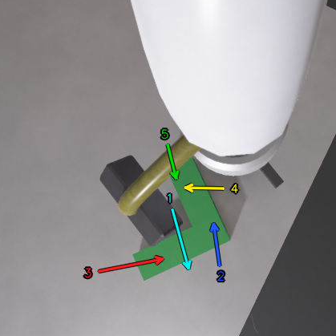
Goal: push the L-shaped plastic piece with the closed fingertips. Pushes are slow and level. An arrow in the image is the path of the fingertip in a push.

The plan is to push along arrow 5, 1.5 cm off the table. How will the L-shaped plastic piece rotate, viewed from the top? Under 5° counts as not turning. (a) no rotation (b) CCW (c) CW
a
